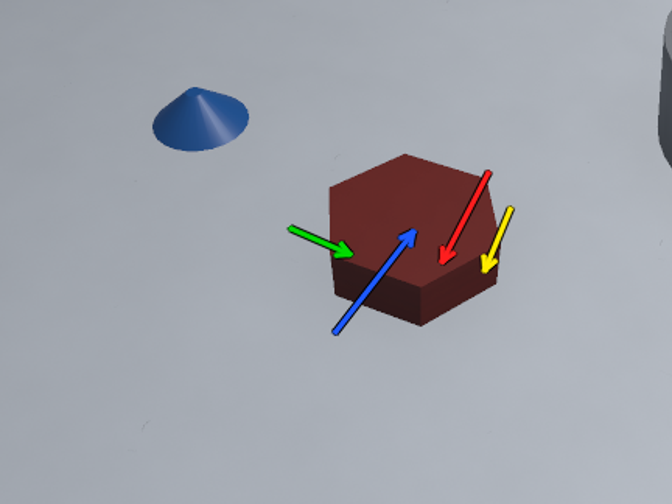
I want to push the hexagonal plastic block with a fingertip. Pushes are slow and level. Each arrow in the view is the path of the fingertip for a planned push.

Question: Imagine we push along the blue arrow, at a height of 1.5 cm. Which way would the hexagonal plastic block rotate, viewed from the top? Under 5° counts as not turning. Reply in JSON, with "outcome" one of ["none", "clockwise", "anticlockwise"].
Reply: {"outcome": "none"}

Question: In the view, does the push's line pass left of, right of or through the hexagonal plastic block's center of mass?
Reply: Through it

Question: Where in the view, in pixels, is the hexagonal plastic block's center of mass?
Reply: (412, 235)

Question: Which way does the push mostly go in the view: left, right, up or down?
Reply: up

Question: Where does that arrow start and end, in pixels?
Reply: From (335, 332) to (413, 231)
